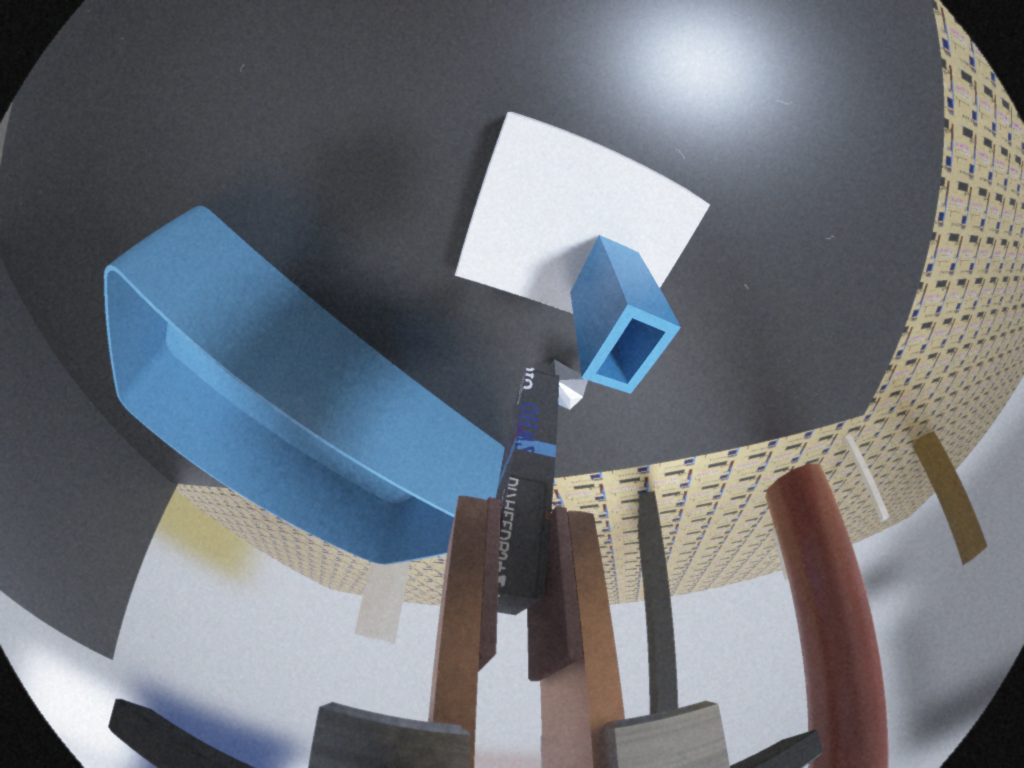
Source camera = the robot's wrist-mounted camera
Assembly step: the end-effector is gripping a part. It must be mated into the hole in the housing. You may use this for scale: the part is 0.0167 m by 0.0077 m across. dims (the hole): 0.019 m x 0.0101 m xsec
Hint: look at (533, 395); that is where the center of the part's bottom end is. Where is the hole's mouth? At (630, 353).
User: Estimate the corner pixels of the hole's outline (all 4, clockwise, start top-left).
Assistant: (632, 317), (665, 332), (627, 384), (595, 373)

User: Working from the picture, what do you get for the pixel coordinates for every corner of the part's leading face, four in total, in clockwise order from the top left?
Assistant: (527, 365), (559, 374), (539, 420), (510, 413)

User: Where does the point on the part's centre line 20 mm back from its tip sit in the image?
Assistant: (525, 463)

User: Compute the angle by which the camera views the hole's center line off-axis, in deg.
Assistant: 41

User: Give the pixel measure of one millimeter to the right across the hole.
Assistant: 3.9

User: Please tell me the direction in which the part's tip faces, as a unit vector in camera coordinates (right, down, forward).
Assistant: [0.13, -0.67, 0.73]

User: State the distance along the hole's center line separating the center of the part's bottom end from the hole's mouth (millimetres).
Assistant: 9.0

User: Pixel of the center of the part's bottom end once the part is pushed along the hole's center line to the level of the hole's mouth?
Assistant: (534, 370)

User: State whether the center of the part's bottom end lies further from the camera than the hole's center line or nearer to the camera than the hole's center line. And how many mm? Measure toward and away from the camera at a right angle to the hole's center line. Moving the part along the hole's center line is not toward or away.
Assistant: 1.6 mm further

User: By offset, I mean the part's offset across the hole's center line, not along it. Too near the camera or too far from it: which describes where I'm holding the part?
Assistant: Too far from it.

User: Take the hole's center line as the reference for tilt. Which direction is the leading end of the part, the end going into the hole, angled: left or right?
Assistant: right

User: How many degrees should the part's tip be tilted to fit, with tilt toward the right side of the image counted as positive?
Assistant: -3°

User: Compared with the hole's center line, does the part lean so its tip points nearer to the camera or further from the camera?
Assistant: Further

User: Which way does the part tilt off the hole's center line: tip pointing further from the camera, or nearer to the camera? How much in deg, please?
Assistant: 2° further

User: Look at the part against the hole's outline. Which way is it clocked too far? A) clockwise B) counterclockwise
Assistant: B

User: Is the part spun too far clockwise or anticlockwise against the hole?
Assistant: anticlockwise
